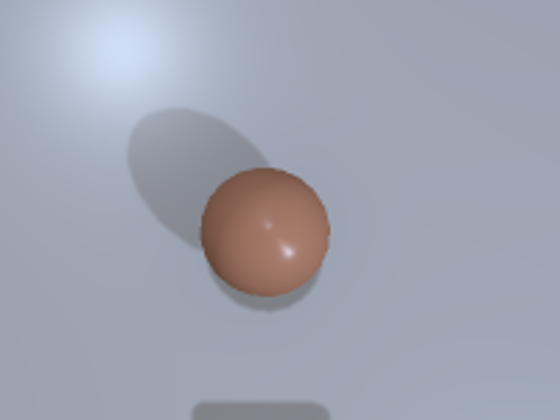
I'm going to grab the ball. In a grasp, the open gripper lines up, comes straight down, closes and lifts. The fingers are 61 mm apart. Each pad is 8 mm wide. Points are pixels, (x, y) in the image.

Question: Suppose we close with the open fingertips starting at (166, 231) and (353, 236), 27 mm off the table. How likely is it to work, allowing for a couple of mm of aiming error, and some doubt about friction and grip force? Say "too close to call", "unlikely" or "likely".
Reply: too close to call
